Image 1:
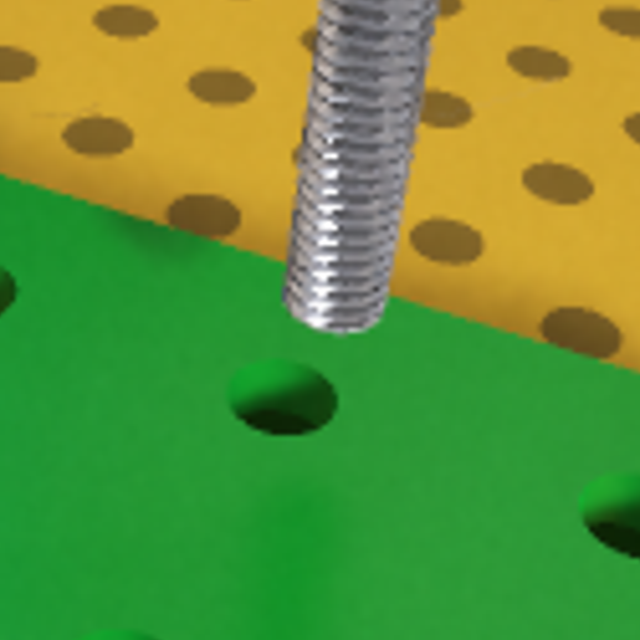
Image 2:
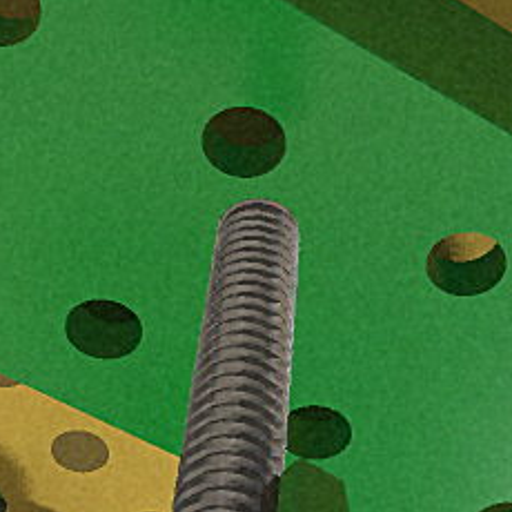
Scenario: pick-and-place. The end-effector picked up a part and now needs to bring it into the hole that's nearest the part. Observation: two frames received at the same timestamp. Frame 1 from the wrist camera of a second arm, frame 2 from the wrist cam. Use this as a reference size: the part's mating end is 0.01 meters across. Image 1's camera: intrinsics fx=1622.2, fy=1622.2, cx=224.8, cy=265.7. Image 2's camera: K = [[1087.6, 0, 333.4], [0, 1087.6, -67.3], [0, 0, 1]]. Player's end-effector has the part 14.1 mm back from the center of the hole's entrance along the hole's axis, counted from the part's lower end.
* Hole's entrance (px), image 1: (282, 396)
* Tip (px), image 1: (333, 303)
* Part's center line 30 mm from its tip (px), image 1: (375, 25)
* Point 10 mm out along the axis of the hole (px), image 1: (292, 321)
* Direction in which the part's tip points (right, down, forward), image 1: [-0.08, 0.78, 0.62]
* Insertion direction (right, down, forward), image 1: [-0.08, 0.78, 0.62]
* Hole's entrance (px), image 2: (243, 142)
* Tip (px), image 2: (259, 228)
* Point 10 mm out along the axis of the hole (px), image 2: (236, 189)
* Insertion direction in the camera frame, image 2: [0.01, -0.40, 0.92]
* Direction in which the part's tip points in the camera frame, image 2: [0.01, -0.40, 0.92]
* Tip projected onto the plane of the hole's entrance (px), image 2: (267, 159)
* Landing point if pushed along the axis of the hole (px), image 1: (317, 411)
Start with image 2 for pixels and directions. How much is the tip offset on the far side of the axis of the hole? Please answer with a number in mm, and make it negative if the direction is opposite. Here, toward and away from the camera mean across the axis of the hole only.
+2
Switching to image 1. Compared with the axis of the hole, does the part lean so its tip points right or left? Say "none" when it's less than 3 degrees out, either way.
none
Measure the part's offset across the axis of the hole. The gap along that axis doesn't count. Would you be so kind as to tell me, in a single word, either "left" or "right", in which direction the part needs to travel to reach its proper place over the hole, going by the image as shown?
left
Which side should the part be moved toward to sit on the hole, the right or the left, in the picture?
left
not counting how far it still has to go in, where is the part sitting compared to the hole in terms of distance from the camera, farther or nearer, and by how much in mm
nearer, 1 mm
